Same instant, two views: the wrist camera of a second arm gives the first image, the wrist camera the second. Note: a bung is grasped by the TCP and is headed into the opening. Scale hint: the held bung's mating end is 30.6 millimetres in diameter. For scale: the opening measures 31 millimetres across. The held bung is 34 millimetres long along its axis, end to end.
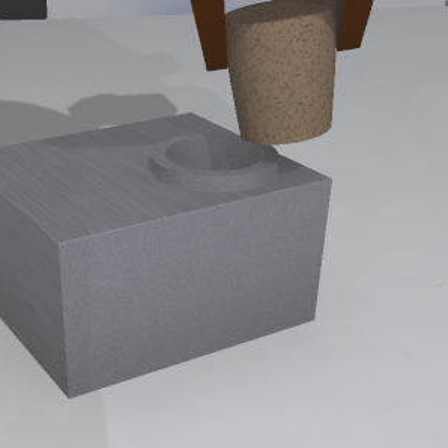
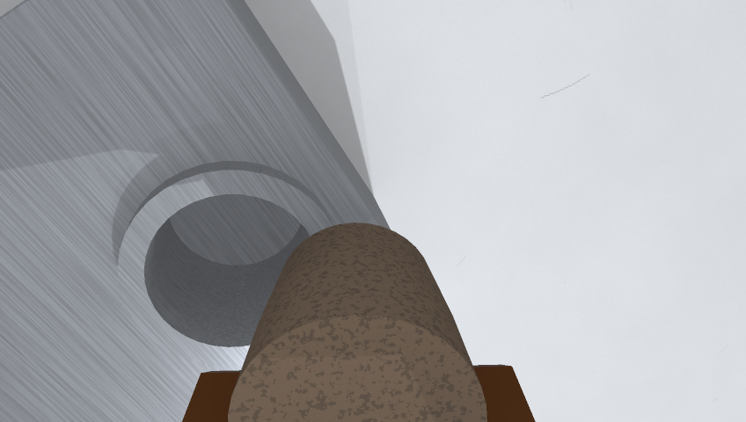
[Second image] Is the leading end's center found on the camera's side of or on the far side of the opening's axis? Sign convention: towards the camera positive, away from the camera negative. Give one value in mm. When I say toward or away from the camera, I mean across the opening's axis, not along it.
-3.3
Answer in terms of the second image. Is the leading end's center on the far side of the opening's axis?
yes
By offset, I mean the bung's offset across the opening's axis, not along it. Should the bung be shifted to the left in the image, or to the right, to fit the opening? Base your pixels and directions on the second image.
It should be shifted to the left.
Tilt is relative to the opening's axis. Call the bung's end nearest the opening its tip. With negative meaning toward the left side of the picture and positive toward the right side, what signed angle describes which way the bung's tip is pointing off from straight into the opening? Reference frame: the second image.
+8.3°
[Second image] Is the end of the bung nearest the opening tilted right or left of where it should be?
right
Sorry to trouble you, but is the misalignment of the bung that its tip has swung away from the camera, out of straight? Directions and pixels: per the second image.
Yes
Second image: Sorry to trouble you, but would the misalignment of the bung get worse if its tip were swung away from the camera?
Yes
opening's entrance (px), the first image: [214, 153]
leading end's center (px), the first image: [285, 129]
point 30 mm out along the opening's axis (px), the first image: [219, 53]
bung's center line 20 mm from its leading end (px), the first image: [281, 62]
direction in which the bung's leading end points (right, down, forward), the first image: [0.16, 0.84, 0.53]
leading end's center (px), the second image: [356, 294]
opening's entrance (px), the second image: [234, 274]
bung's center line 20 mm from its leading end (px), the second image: [357, 360]
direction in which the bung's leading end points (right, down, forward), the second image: [-0.03, -0.36, 0.93]
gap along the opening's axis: 8.0 mm
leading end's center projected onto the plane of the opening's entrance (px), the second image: [349, 273]
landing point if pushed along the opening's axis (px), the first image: [283, 155]
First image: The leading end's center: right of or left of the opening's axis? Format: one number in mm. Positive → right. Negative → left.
21.2
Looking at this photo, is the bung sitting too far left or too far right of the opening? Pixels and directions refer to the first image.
It's sitting too far right.
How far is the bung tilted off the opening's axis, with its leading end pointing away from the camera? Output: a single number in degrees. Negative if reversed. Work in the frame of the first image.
-0.2
